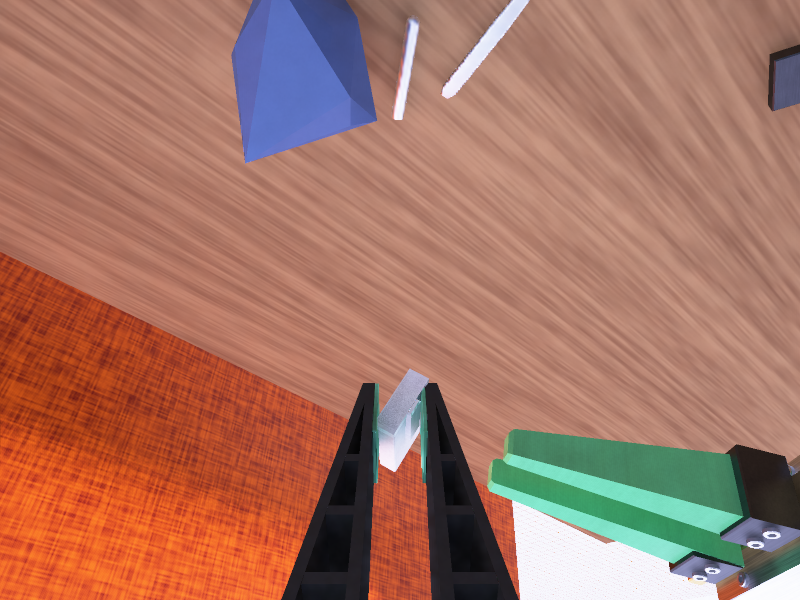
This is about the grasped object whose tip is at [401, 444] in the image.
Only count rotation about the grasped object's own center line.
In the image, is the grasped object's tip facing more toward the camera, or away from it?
away
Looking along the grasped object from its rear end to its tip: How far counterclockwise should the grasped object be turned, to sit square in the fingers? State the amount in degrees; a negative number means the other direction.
30.6
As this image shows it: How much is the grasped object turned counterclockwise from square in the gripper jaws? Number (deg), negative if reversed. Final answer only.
-30.6
